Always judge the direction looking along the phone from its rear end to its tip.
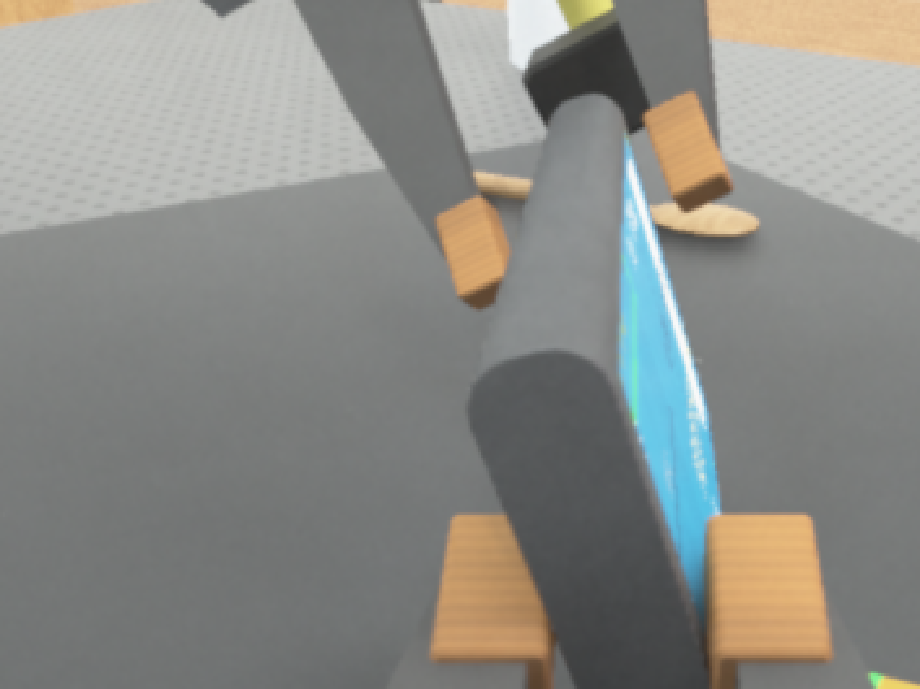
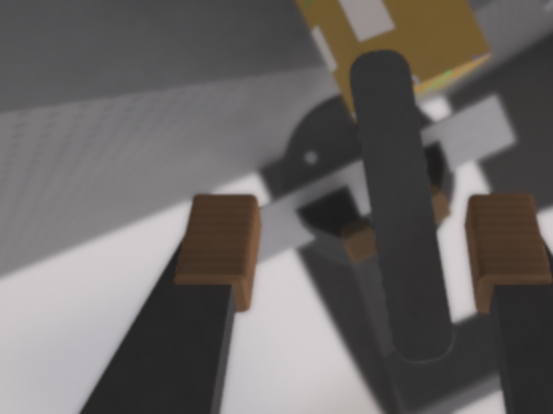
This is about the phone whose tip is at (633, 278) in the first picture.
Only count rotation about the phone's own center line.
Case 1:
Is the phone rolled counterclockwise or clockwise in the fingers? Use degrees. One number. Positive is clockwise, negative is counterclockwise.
-17
